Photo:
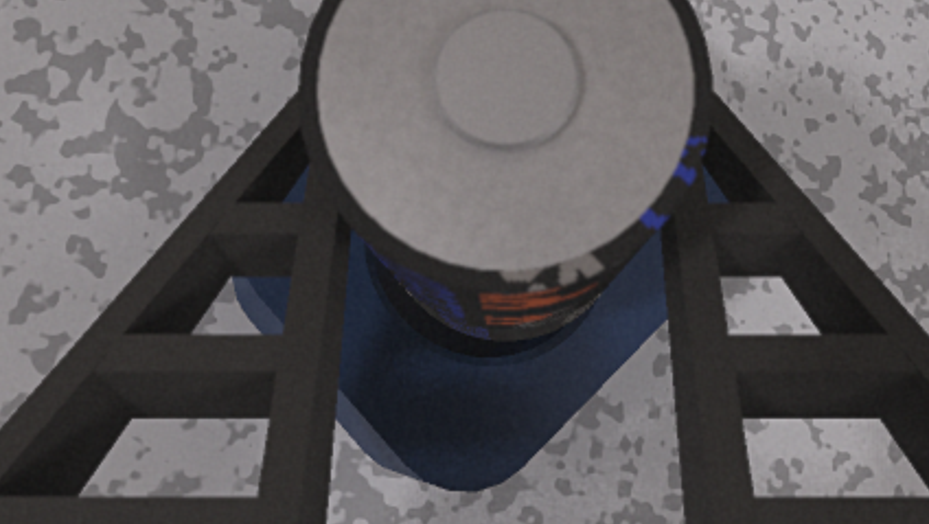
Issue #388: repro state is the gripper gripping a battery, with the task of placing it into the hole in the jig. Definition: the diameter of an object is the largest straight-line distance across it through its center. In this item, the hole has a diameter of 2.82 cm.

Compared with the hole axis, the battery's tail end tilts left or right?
Left
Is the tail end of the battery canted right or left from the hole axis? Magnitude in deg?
Left, 15°
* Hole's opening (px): (490, 236)
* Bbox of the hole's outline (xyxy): [372, 122, 600, 356]
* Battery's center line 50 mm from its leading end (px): (505, 82)
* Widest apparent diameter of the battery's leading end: 238 px
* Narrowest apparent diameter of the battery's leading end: 234 px
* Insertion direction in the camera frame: [-0.26, 0.24, 0.94]
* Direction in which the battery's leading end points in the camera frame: [0.00, 0.24, 0.97]
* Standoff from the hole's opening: 0.011 m
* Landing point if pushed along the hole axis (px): (481, 235)
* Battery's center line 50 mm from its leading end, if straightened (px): (709, 86)
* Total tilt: 15°
